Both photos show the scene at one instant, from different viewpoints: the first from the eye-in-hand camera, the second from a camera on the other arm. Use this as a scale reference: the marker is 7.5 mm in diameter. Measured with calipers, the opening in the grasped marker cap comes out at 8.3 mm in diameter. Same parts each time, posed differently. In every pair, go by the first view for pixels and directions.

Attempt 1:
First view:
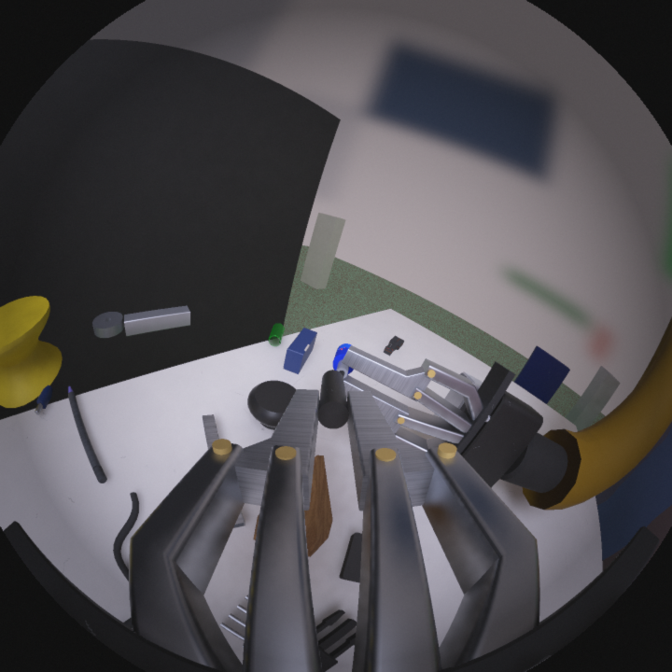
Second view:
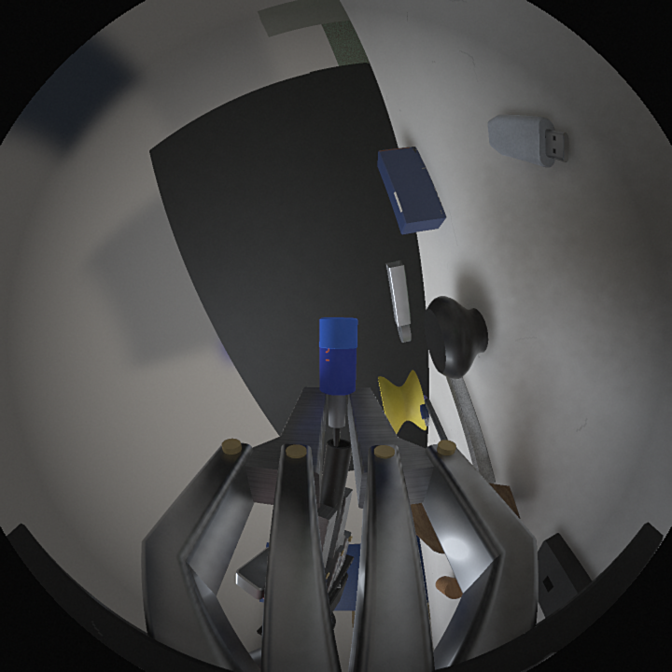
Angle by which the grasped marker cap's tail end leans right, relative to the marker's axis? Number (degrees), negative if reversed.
6
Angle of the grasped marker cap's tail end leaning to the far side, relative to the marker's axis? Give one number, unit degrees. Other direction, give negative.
-6
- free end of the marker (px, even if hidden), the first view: [340, 379]
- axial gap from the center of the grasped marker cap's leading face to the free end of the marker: 1 mm

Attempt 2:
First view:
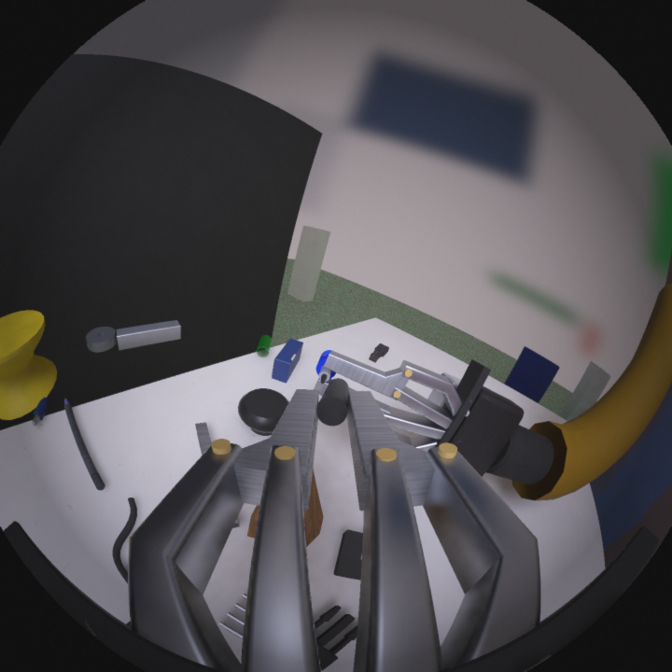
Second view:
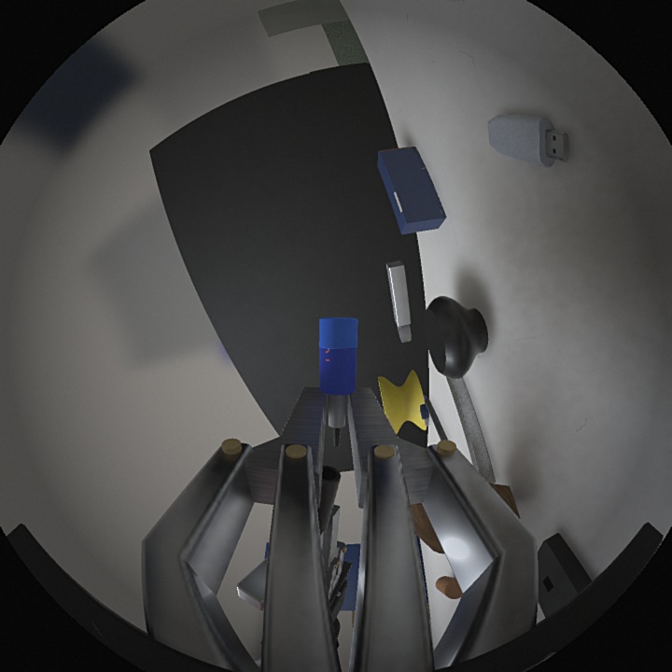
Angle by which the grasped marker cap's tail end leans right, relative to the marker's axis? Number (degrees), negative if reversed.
-3
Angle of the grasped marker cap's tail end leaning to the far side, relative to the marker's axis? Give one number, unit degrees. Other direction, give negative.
-10
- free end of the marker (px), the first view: [322, 382]
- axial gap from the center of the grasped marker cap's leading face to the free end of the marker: 9 mm

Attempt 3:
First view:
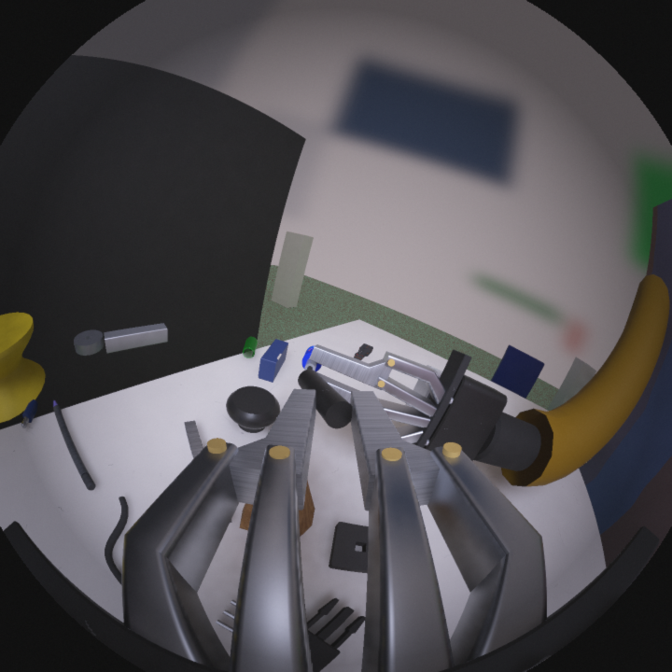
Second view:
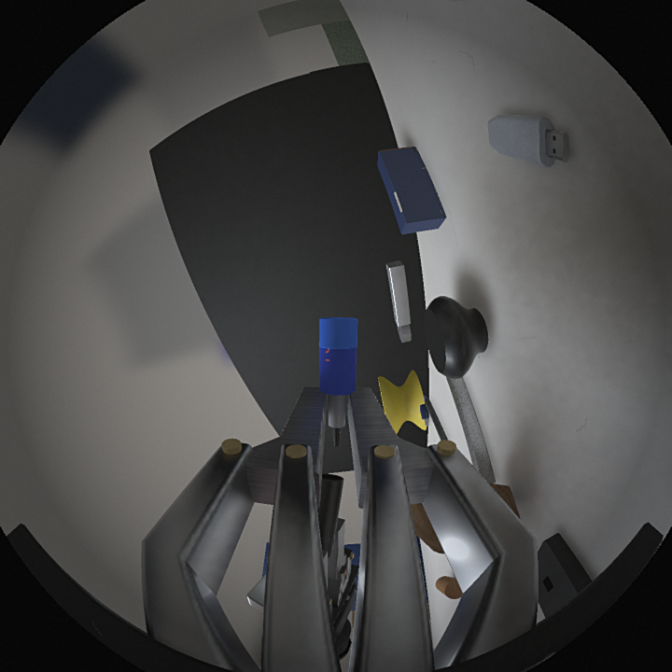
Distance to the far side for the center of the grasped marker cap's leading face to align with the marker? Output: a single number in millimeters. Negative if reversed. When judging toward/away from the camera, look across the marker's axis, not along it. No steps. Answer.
2
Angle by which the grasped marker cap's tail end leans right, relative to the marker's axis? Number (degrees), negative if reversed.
20
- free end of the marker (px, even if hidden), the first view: [308, 373]
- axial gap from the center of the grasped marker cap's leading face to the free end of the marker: 17 mm

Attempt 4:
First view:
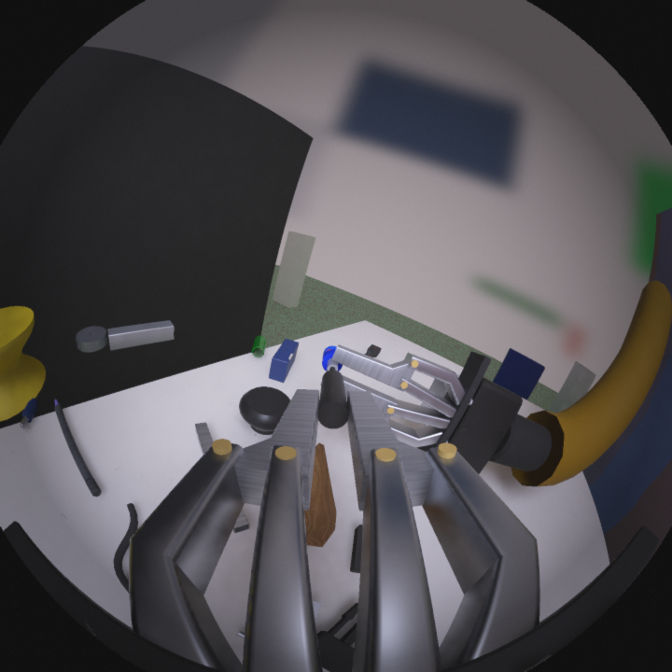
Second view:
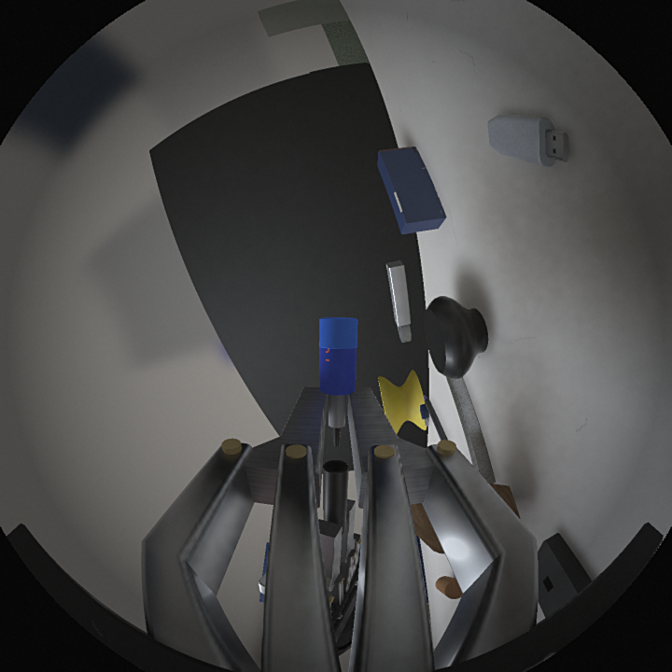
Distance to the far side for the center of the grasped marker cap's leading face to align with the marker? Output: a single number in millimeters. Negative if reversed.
0
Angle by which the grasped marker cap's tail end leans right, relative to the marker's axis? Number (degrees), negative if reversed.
0
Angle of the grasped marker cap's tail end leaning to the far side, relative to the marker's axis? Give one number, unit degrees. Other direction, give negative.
0
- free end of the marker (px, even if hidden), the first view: [332, 374]
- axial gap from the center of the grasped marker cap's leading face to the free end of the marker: 11 mm
